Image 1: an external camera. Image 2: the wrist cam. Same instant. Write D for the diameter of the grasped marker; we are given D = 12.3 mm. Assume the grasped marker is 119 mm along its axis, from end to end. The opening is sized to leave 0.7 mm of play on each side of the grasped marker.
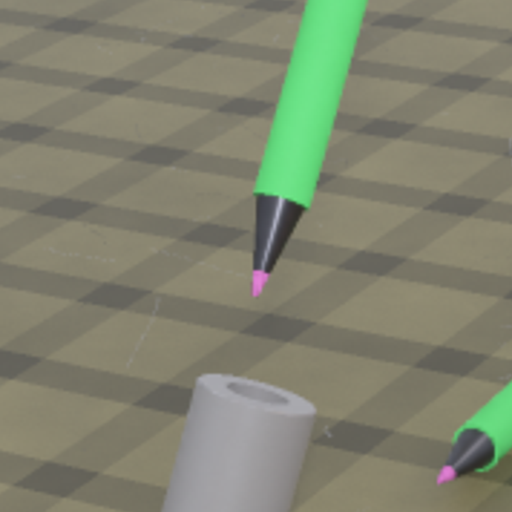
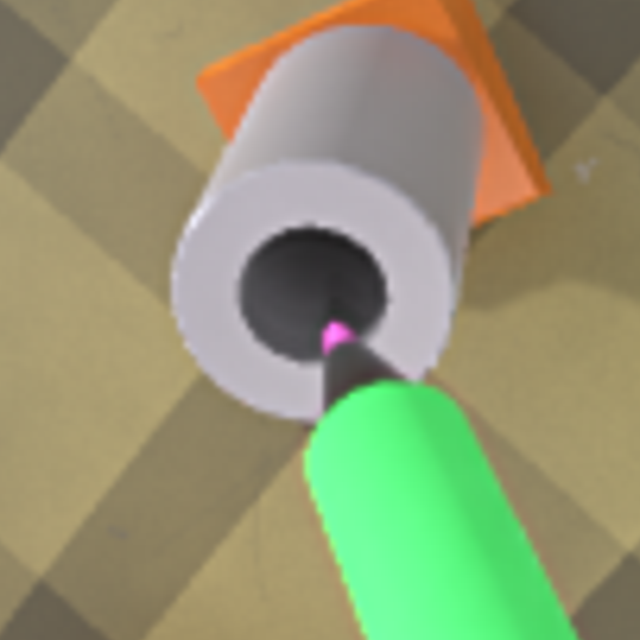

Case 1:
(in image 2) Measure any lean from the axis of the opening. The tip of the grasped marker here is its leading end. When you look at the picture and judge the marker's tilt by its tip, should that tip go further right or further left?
The tip should go further right.

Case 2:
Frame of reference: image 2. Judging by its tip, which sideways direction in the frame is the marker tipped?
Left

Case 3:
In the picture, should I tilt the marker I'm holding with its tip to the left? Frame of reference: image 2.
No

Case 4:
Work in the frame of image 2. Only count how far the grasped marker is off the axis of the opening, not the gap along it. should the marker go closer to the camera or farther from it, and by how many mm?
farther from the camera, 6 mm

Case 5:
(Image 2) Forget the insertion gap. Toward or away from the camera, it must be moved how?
Away from the camera

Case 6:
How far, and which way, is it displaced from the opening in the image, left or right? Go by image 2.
3 mm right

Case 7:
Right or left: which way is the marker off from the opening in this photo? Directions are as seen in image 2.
It's off to the right.
